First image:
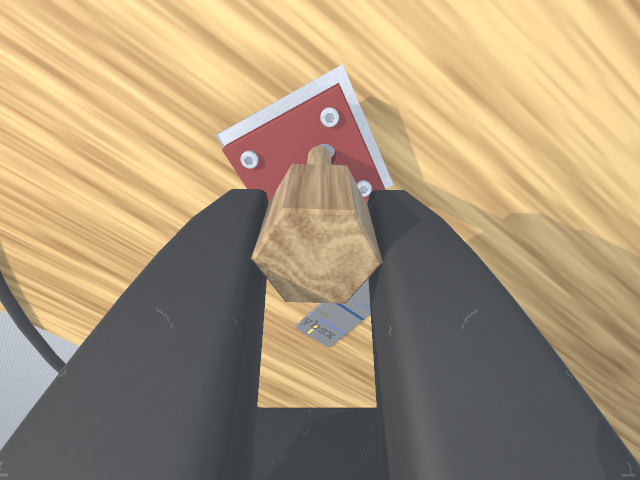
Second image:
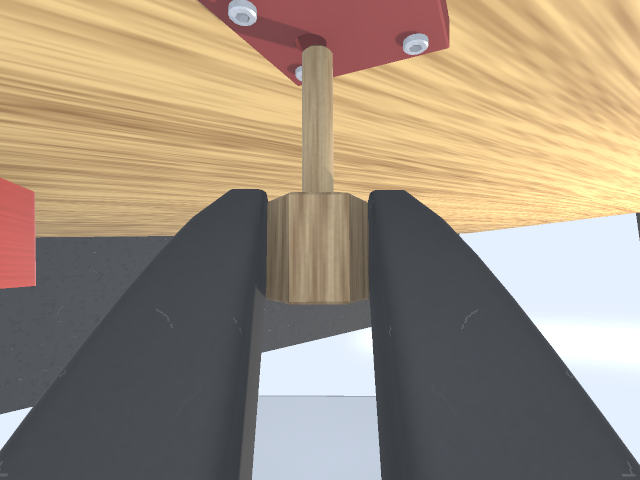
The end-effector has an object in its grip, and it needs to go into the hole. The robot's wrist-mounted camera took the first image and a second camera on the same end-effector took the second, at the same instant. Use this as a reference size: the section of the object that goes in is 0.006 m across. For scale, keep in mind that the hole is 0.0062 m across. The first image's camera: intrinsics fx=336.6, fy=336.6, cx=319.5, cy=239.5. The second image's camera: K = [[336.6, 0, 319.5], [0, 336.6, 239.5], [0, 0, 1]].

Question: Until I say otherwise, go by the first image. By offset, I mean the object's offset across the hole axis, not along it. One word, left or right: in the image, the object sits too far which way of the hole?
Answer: left
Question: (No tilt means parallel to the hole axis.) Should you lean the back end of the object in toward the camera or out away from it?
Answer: toward
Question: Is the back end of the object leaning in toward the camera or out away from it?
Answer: away
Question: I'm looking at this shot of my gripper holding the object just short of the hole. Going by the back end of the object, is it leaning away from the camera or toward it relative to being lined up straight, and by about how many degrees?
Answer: Away from the camera, 3°
